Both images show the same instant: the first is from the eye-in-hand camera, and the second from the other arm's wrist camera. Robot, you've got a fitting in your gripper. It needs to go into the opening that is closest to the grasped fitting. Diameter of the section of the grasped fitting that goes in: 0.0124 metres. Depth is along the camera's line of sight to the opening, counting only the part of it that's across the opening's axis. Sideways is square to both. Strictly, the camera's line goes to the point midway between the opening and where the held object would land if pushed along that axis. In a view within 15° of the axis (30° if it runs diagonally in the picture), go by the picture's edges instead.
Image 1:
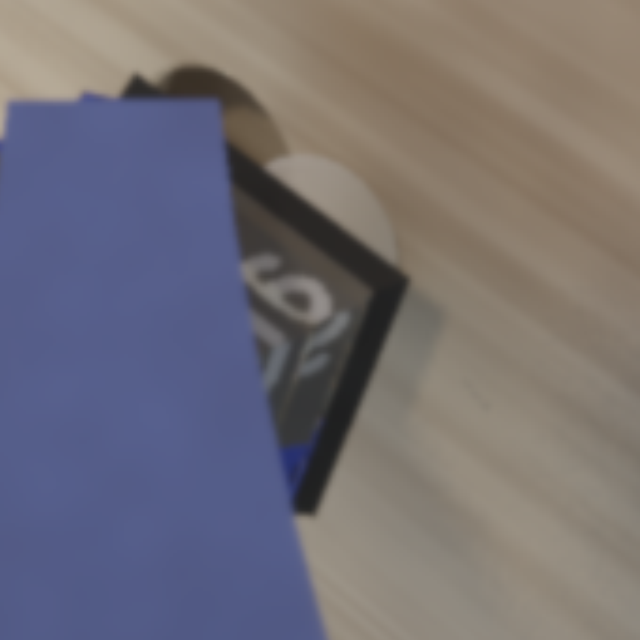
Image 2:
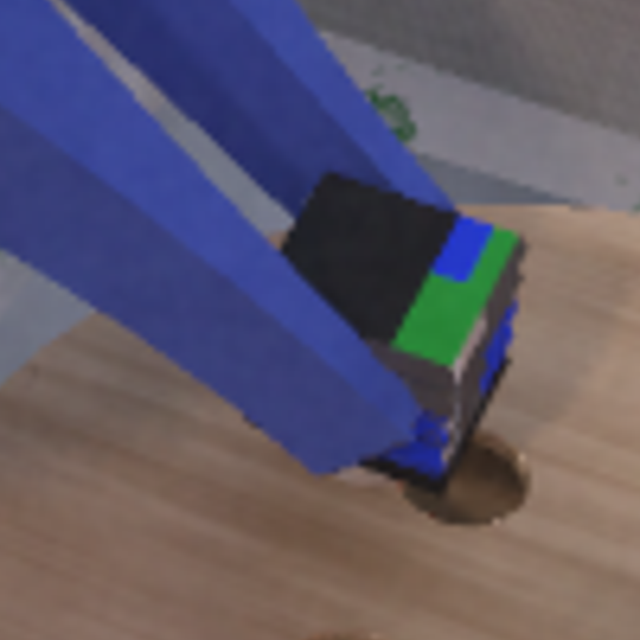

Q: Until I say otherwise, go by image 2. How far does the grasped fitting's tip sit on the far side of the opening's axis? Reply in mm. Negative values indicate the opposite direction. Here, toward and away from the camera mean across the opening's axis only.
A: 1.8
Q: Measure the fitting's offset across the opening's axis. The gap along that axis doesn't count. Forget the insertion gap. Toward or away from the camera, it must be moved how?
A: Toward the camera
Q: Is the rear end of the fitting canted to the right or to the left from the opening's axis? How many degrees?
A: 1.2° left
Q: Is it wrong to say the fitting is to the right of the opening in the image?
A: Yes
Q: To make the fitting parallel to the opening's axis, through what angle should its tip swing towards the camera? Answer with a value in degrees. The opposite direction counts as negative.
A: 7.9
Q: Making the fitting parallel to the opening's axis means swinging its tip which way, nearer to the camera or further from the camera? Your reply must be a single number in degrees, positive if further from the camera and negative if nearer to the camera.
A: -7.9
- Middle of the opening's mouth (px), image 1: (215, 161)
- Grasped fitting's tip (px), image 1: (324, 241)
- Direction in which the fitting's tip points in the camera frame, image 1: [0.67, -0.20, 0.71]
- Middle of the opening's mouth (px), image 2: (463, 474)
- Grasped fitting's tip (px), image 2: (373, 444)
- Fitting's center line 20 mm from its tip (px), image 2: (381, 339)
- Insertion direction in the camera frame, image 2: [0.03, 0.64, 0.76]
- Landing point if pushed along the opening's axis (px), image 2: (372, 449)
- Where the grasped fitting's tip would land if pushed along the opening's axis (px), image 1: (333, 234)
